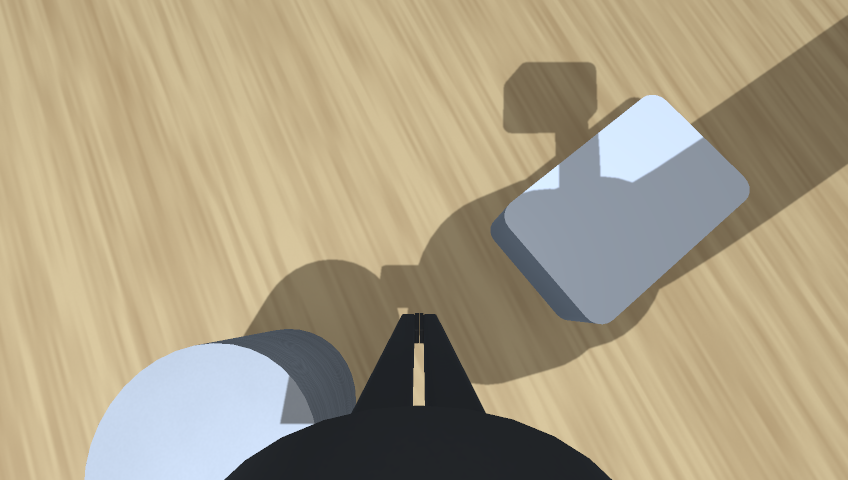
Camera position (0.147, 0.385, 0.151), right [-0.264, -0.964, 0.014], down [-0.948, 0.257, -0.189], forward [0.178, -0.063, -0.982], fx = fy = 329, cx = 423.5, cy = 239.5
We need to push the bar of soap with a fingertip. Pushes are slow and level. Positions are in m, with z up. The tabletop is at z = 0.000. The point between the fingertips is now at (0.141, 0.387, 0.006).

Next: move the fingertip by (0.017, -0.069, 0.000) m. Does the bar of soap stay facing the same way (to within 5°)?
Yes.

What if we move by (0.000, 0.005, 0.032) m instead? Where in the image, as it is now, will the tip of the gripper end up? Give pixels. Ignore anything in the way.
(405, 327)

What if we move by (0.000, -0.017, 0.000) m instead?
(456, 308)

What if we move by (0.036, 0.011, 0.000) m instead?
(374, 244)

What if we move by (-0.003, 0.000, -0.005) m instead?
(420, 325)

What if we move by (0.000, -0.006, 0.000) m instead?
(431, 315)
